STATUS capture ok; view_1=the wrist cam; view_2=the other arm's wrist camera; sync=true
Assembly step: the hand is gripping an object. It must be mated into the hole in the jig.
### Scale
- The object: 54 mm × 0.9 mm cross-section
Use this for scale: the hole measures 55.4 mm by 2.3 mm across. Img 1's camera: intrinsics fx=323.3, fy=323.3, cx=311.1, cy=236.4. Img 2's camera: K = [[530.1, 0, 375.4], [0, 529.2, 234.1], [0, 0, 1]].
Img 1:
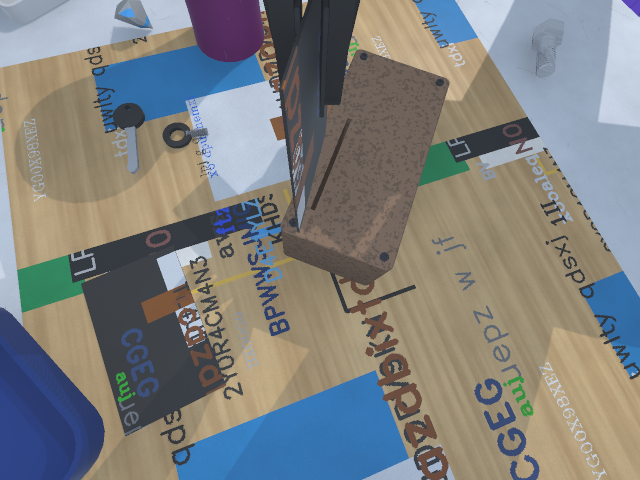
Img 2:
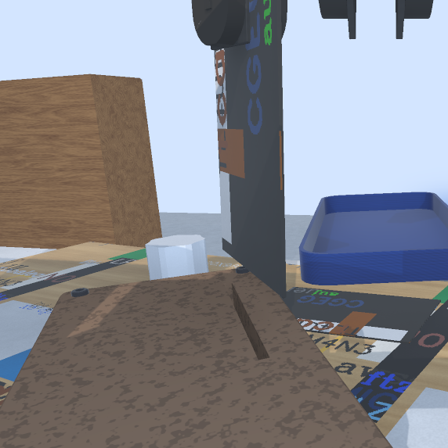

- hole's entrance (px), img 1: (332, 161)
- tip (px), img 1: (312, 179)
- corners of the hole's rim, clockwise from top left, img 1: (347, 118), (351, 119), (314, 210), (310, 208)
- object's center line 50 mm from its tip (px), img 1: (312, 105)
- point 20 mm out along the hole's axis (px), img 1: (337, 138)
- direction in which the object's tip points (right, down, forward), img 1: [0.00, 0.31, 0.95]
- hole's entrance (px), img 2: (242, 313)
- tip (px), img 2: (249, 270)
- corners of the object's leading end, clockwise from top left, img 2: (223, 250), (226, 250), (284, 296), (280, 296)
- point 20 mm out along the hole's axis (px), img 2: (234, 233)
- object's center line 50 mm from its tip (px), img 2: (243, 79)
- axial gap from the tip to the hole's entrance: 6.1 mm
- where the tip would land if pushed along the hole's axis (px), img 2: (251, 291)
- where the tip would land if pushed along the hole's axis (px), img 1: (311, 185)
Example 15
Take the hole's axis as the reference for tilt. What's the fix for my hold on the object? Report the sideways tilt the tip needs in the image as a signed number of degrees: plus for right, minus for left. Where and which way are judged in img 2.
3°
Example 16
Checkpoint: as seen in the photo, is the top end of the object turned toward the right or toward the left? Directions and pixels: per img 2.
right
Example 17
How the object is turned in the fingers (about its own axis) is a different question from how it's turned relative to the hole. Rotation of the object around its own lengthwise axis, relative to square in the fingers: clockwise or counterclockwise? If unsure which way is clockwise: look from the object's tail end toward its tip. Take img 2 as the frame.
clockwise
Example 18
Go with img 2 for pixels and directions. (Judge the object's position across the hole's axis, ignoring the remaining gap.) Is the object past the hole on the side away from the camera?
Yes
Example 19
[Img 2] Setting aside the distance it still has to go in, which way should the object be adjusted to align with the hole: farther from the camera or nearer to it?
Nearer
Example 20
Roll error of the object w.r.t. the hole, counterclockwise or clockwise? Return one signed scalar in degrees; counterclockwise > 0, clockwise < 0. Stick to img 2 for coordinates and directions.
+7
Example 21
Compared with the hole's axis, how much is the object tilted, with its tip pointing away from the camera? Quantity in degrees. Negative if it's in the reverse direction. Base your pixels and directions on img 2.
0
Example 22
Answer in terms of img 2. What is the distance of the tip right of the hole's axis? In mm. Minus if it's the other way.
+2.8
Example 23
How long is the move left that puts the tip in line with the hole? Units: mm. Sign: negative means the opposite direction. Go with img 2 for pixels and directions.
+2.8
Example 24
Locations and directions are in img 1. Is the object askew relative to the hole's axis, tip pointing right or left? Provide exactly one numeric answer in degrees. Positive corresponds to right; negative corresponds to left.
+3
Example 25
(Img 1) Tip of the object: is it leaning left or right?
Right.
